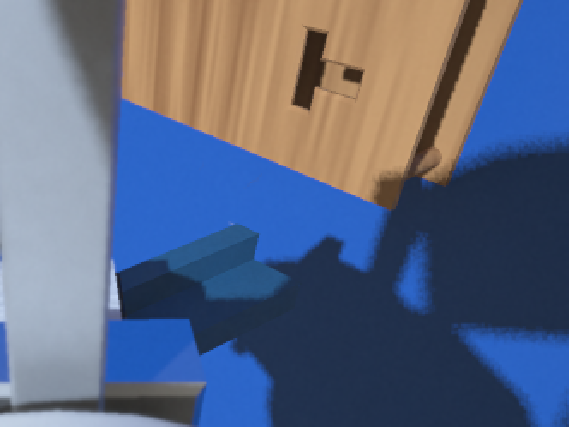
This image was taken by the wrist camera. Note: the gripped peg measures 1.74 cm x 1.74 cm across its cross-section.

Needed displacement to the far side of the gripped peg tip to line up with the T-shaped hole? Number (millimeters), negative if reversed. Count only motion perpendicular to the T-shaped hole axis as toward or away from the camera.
+12

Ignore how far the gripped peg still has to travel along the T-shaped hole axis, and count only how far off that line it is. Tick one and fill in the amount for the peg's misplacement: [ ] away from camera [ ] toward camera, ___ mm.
Toward camera, 12 mm

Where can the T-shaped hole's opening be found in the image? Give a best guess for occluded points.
(325, 77)

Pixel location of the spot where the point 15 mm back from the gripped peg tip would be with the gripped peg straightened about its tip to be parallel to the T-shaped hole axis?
(207, 302)

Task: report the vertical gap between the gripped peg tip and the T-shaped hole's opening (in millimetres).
48 mm

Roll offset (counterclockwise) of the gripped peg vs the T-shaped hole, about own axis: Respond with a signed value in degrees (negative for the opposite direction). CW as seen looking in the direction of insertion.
+1.3

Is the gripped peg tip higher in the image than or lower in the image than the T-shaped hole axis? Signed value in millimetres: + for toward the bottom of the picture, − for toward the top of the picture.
+36

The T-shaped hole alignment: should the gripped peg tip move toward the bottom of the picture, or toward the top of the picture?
Up

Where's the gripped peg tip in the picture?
(262, 277)

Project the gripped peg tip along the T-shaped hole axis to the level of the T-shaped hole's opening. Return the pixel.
(412, 208)

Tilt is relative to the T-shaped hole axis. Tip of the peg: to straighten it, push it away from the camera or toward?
Toward

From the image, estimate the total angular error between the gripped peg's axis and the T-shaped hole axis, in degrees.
2.3°
